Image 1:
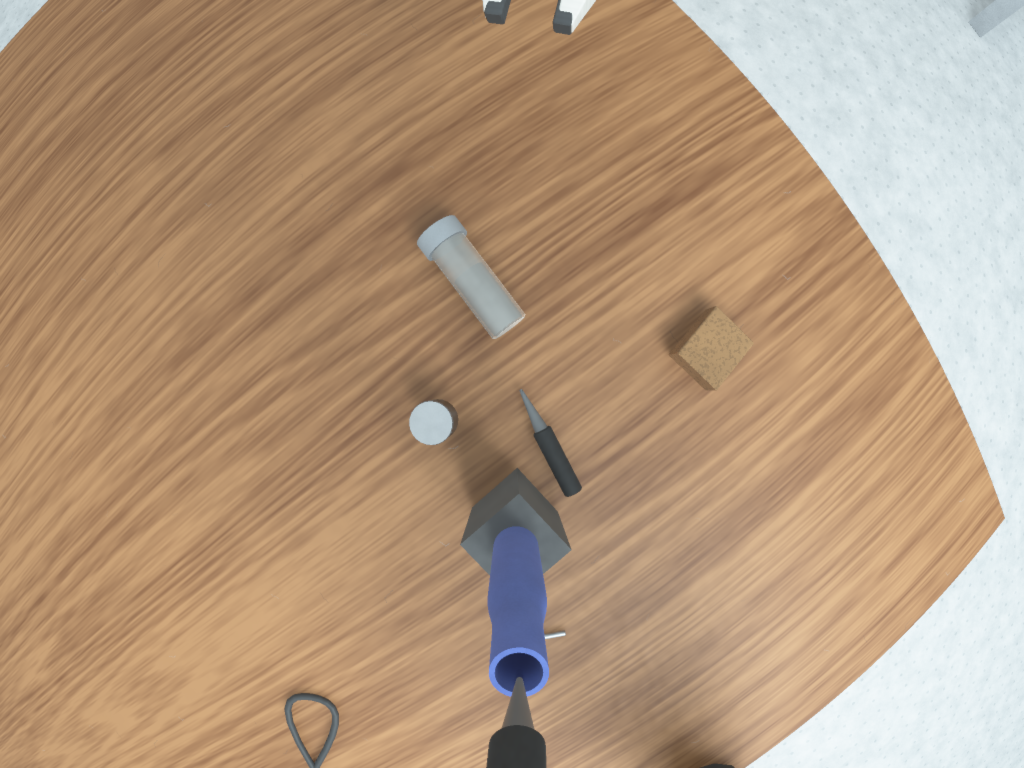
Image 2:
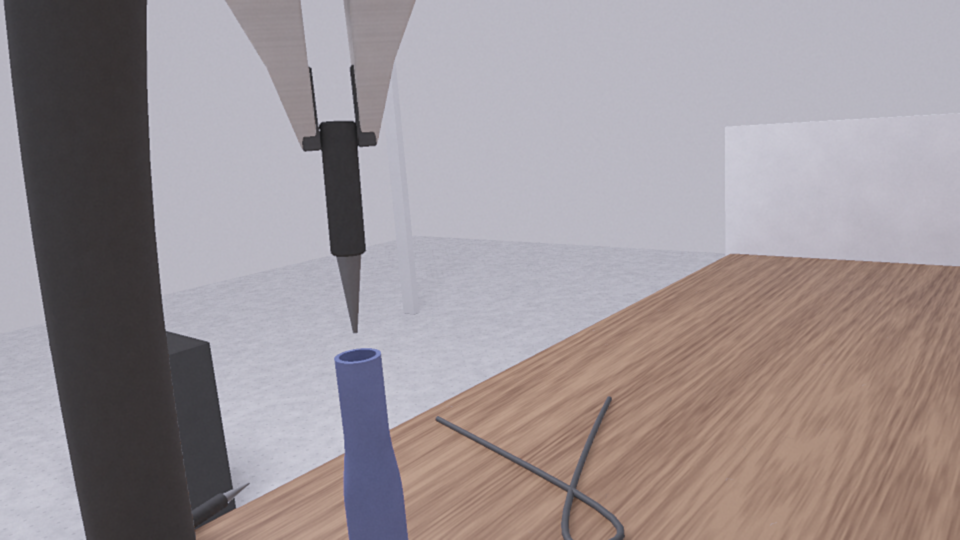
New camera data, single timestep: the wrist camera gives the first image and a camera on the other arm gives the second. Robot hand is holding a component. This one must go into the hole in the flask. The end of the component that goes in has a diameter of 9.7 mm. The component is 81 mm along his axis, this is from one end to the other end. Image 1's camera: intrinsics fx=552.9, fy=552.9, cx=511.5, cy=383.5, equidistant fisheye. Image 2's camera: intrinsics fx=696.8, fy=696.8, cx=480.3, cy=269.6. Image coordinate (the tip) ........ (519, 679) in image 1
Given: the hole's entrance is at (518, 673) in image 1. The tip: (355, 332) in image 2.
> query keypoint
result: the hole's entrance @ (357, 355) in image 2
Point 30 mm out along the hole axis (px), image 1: (520, 727)
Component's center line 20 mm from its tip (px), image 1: (518, 718)
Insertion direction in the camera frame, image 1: [0.00, 0.00, 1.00]
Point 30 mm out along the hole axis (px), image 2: (349, 281)
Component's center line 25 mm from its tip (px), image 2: (349, 269)
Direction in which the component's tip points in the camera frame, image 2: [0.05, 0.98, 0.18]
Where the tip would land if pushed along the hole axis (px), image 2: (358, 358)
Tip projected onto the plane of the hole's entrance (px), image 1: (519, 663)
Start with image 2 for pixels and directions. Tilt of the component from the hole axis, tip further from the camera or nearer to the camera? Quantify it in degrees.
1° nearer
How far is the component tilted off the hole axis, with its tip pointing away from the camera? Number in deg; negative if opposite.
-1
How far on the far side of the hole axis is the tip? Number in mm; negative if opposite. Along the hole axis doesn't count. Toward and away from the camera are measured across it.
-3.6
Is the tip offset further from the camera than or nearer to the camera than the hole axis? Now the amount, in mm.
3.6 mm nearer
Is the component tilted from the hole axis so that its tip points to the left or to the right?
Left
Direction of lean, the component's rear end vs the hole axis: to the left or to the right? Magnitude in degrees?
2° right
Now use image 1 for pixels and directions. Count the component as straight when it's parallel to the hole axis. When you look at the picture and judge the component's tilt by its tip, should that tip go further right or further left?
The tip should go further left.
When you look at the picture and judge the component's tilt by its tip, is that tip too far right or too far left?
The tip is too far right.
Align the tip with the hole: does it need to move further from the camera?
Yes
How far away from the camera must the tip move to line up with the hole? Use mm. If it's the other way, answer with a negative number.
3.6
